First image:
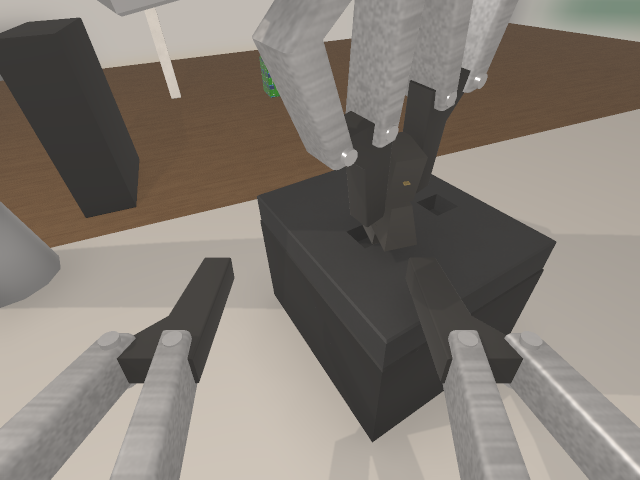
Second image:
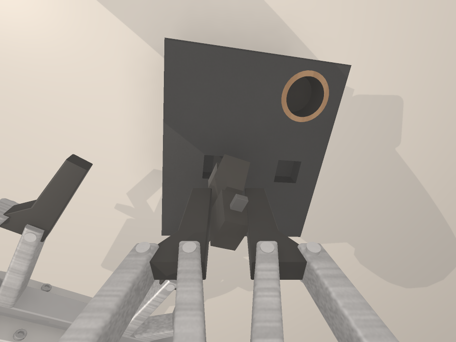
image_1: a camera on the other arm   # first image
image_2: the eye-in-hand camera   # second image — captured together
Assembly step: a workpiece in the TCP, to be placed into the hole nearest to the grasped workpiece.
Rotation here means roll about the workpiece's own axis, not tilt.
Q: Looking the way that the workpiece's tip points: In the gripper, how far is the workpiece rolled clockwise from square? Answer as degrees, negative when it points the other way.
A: 23
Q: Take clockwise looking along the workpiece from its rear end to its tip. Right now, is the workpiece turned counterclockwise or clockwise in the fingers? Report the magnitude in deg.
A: clockwise, 23°
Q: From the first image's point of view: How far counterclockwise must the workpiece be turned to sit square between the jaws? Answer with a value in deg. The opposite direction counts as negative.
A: 23
